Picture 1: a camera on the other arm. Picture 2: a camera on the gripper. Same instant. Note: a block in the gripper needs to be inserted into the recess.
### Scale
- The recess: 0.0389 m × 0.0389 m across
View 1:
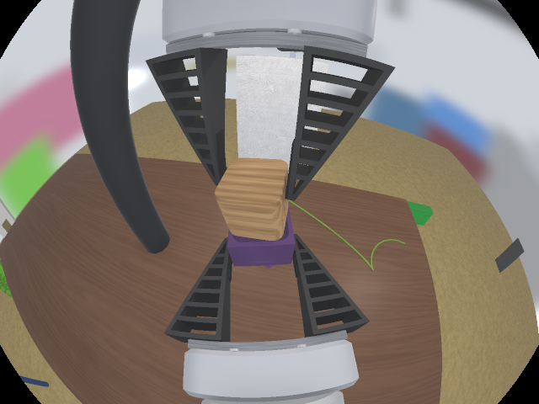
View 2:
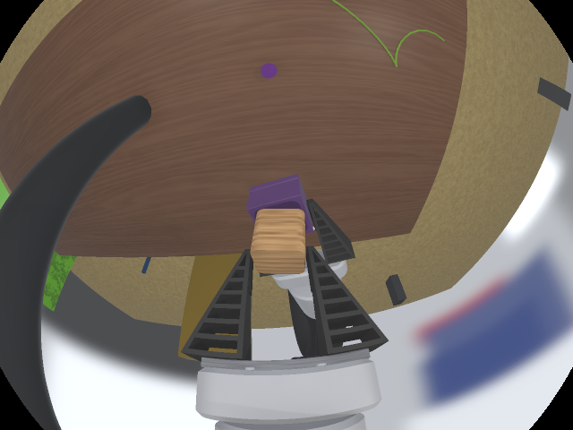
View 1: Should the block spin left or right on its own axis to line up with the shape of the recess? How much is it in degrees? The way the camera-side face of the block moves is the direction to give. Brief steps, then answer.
Across its leading end, its midline runs from (236, 213) to (285, 219)
Matched to the recess, that would run from (234, 218) to (285, 213)
So it's rolled about 15° left
So: Right, 15°
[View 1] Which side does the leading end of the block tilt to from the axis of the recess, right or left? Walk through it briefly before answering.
Leading end at (259, 216)
30 mm back along its center line: (254, 185)
If it were straight, that would be at (258, 183)
The difference has a component of 4.0 px left
At about 1.66 px/mm, that's 4.0 / 1.66 = 2.4 mm
Its back end leans asin(2.4 / 30) = 5° that way, so its leading end points right
So: Right
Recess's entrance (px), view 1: (260, 219)
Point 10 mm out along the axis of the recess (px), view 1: (259, 209)
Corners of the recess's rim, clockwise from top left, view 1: (235, 201), (283, 199), (290, 240), (231, 242)
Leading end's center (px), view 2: (281, 223)
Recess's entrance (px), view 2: (281, 221)
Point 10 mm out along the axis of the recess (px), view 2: (281, 230)
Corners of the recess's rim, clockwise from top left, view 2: (251, 211), (297, 198), (309, 231), (268, 240)
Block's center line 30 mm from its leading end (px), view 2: (279, 255)
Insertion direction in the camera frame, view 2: [-0.02, -0.69, 0.72]
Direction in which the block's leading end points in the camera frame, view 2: [0.04, -0.75, 0.66]
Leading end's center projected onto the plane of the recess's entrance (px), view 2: (281, 221)
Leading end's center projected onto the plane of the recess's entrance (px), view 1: (260, 218)
